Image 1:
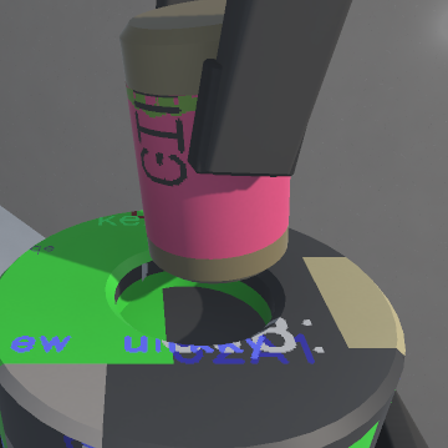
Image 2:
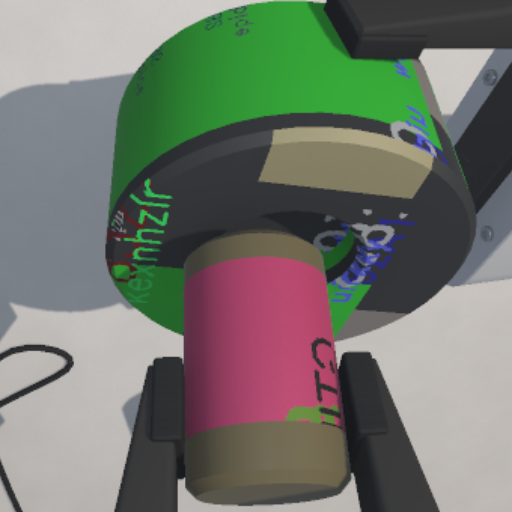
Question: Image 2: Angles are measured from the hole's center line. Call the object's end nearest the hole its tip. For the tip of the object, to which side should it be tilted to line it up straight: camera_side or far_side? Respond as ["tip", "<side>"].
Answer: ["tip", "far_side"]
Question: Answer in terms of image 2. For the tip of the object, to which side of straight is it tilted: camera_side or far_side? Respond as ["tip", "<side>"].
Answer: ["tip", "camera_side"]
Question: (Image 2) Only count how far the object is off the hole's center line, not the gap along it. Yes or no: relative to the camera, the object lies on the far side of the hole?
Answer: No
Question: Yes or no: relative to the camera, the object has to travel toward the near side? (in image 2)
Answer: No
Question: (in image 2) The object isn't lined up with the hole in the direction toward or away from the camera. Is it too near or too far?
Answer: Too near
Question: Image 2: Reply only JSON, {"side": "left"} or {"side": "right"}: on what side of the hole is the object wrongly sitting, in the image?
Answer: {"side": "left"}
